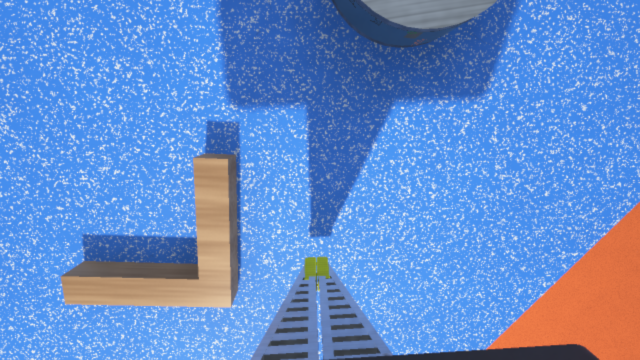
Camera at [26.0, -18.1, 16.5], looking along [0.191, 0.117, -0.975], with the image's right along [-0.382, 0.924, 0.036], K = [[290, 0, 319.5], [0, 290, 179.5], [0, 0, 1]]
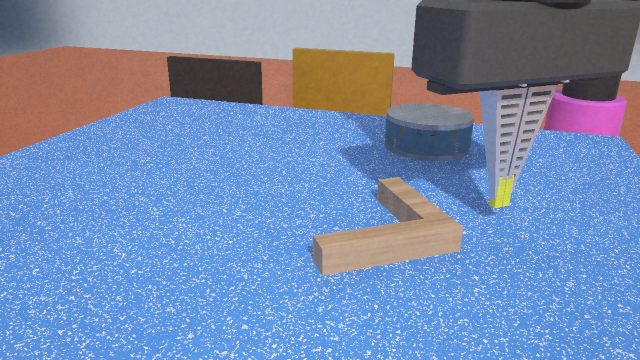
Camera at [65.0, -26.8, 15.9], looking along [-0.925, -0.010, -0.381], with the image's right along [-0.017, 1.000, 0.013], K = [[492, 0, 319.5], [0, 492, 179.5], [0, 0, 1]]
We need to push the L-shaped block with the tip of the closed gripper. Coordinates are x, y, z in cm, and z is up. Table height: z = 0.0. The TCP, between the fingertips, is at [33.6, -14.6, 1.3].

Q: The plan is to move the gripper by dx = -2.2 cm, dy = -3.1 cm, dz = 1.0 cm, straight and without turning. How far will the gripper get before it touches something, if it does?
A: All the way

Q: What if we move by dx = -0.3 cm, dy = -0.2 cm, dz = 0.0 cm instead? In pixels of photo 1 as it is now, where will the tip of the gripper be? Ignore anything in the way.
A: [315, 256]

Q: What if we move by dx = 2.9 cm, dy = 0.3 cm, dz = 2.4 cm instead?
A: [302, 335]

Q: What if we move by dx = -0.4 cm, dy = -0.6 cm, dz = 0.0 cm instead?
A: [309, 252]
